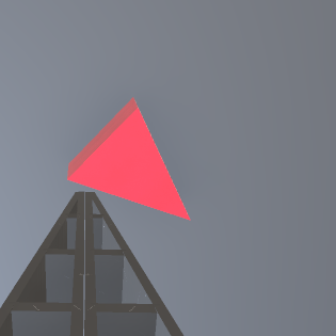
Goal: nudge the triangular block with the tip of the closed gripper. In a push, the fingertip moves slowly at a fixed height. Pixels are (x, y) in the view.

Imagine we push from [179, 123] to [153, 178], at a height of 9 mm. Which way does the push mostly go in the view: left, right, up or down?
down

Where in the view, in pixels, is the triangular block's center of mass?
[130, 163]

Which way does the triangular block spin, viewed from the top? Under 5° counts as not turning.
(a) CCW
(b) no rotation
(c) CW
c
